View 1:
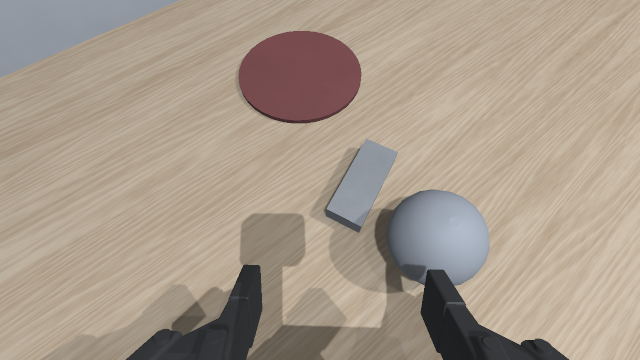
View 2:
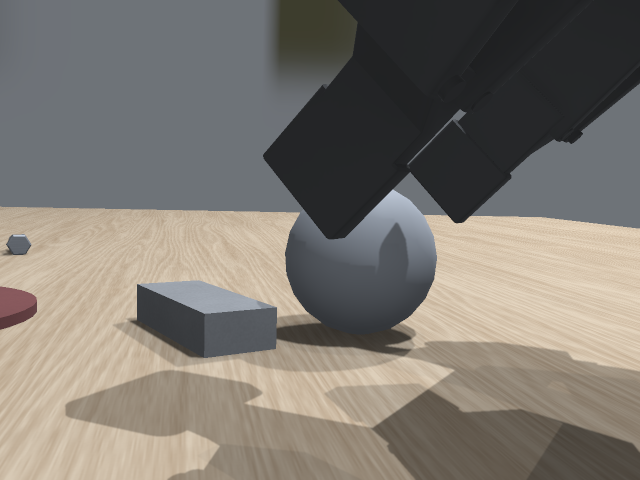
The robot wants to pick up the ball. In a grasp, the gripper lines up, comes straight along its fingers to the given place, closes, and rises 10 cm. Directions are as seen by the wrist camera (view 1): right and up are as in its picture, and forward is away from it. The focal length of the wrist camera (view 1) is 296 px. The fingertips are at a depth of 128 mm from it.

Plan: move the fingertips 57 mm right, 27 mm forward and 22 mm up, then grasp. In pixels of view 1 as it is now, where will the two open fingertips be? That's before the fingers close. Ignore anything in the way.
[380, 228] and [514, 231]

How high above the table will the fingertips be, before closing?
35 mm

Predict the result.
It's held firmly, and lifts cleanly.

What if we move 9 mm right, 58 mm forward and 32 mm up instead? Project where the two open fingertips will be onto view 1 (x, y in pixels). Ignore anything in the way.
[294, 204] and [405, 206]

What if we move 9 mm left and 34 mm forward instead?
[257, 265] and [385, 268]

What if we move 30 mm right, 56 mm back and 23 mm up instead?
[341, 276] and [630, 283]
